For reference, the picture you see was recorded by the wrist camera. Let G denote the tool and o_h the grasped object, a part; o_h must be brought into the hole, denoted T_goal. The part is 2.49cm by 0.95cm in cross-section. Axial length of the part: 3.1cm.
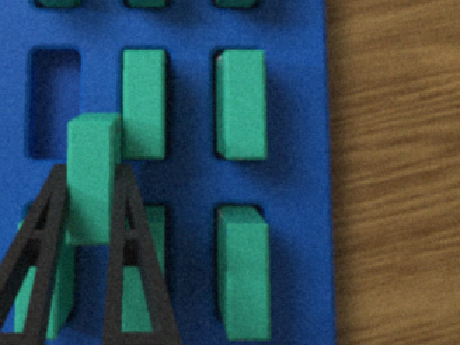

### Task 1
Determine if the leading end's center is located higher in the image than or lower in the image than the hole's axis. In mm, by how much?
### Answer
14.5 mm lower
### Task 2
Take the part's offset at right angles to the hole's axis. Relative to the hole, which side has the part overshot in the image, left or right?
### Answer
Right
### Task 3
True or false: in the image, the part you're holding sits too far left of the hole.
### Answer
False
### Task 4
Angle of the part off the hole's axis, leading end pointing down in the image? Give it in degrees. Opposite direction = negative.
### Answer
-3
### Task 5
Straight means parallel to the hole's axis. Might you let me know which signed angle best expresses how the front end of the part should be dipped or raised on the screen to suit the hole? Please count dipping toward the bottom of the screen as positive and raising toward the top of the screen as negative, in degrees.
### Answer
+3°
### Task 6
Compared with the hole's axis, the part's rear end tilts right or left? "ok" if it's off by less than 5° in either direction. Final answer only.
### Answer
ok
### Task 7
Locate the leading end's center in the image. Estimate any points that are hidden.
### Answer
(101, 164)
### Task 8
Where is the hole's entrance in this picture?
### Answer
(54, 104)
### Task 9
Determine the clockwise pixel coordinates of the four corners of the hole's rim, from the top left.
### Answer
(30, 48), (80, 48), (78, 161), (27, 160)
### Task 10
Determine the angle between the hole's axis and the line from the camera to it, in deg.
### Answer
9
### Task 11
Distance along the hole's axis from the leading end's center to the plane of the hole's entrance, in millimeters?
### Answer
Hard to tell when looking along the axis: probably 0 to 11 mm. A look from the side would help.
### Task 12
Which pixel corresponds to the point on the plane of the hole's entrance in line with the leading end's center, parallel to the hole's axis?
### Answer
(103, 162)
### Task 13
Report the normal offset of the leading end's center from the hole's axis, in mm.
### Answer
19.4
